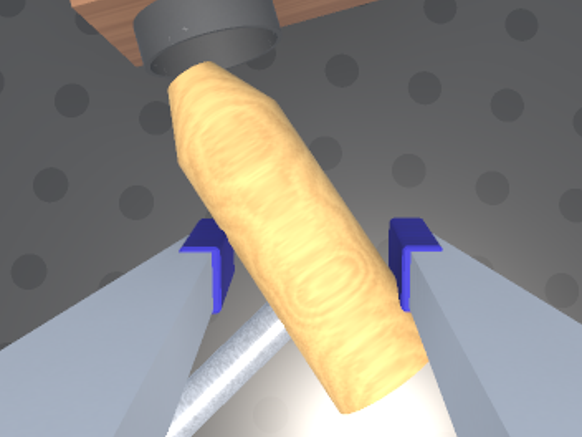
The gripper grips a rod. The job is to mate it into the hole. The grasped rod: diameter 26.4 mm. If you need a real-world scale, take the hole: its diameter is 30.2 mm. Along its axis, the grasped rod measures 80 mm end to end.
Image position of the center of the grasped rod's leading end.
(191, 77)

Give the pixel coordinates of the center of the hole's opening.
(215, 53)

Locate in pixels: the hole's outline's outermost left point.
(150, 69)

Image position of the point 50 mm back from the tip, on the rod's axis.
(311, 259)

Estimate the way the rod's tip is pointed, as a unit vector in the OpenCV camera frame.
[-0.56, -0.82, 0.11]

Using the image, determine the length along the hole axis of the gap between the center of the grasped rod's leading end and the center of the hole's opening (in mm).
3.9 mm

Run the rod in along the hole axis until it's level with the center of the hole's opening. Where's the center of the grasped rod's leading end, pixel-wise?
(187, 62)

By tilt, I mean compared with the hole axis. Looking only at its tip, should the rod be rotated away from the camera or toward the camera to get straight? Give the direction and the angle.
Toward the camera, 4°

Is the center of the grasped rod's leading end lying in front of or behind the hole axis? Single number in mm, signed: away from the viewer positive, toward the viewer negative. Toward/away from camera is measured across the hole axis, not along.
+0.9

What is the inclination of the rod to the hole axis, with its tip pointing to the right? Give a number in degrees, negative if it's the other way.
-17

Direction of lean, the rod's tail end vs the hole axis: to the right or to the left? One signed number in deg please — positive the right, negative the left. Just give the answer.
+17
